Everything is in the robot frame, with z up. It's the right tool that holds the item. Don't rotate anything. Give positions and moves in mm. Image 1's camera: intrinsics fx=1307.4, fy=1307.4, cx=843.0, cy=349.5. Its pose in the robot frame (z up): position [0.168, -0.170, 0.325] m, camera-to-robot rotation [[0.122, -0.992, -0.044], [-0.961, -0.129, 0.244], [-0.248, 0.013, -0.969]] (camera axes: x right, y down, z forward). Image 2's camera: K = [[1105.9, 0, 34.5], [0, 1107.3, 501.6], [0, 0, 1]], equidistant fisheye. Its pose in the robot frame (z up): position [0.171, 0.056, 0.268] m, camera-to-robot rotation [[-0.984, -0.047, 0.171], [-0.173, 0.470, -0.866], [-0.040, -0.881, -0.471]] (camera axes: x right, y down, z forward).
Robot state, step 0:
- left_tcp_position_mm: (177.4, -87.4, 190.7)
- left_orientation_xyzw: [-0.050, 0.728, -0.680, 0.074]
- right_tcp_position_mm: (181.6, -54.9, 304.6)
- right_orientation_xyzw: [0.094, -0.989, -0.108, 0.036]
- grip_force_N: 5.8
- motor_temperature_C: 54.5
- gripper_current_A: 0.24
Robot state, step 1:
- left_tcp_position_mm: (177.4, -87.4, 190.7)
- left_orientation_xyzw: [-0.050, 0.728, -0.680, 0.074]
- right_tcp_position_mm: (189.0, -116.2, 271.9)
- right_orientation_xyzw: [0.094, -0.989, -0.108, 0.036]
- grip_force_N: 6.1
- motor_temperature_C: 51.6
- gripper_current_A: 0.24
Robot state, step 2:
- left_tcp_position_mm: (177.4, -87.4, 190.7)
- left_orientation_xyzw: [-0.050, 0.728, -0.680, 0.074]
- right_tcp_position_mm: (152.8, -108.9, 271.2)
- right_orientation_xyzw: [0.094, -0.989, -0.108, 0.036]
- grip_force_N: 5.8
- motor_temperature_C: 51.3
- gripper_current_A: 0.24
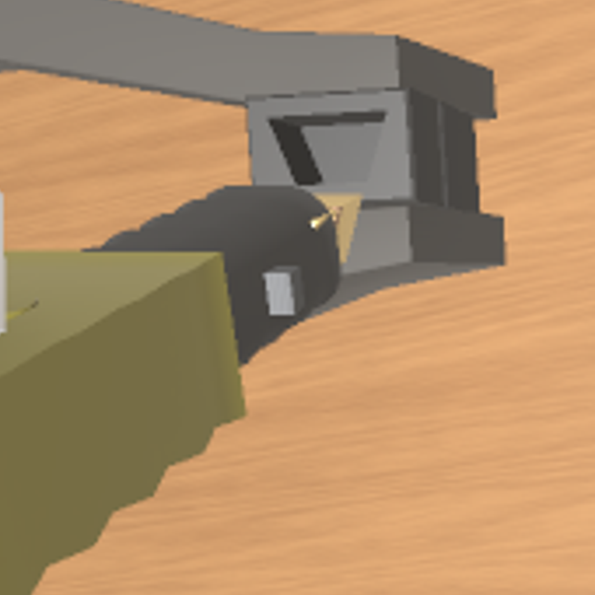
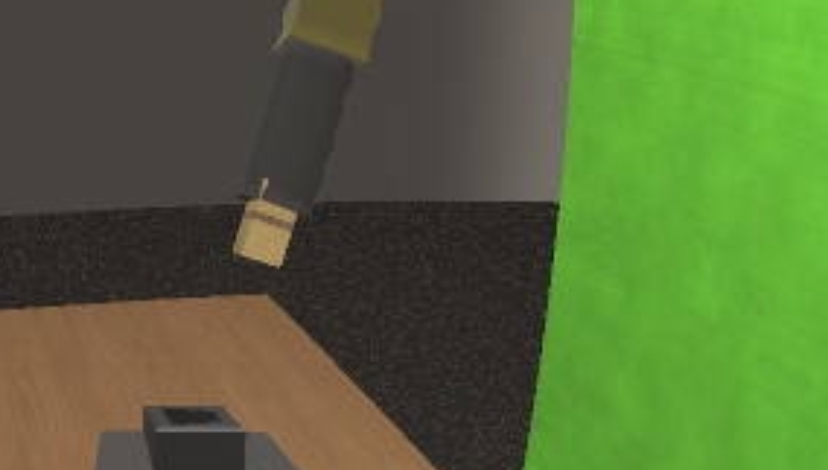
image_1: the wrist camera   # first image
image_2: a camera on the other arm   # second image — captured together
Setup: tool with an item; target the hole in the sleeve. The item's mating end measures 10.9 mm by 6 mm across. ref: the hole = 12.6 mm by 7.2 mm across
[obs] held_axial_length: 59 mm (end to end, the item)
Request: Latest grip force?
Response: 5.8 N
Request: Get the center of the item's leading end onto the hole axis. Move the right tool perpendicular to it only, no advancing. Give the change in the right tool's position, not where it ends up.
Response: (8.3, 7.6, 1.8)
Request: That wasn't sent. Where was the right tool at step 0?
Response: (181.6, -54.9, 304.6)
